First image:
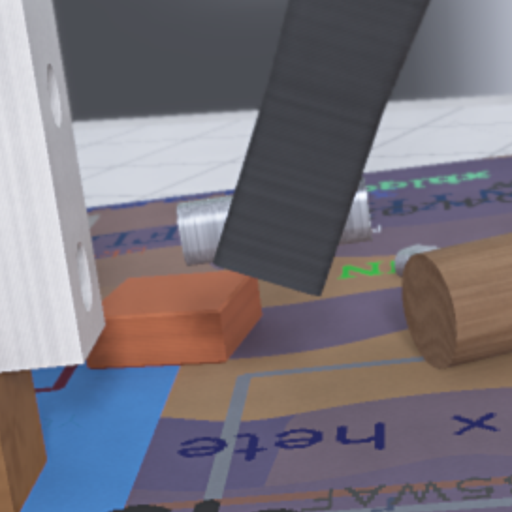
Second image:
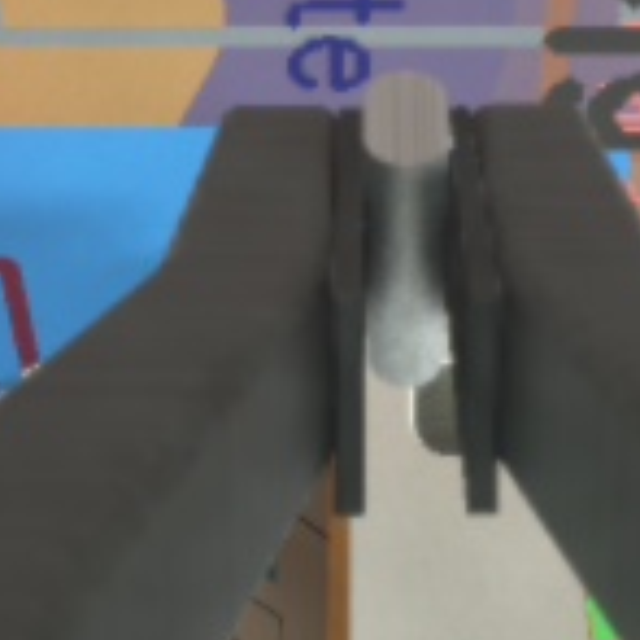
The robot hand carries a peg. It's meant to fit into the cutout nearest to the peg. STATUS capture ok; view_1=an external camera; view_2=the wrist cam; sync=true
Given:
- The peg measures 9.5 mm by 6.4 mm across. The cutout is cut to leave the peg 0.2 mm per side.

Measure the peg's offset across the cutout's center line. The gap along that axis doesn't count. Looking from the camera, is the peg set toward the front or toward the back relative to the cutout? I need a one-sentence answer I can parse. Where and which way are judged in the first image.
It is set toward the back.

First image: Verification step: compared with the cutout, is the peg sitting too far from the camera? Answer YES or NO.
YES

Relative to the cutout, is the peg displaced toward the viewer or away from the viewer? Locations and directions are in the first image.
Away from the viewer

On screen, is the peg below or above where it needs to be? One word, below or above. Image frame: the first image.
above

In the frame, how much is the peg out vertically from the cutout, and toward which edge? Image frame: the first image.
4.4 mm, toward the top edge

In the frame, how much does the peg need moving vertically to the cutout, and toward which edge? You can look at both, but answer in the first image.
4.4 mm, toward the bottom edge
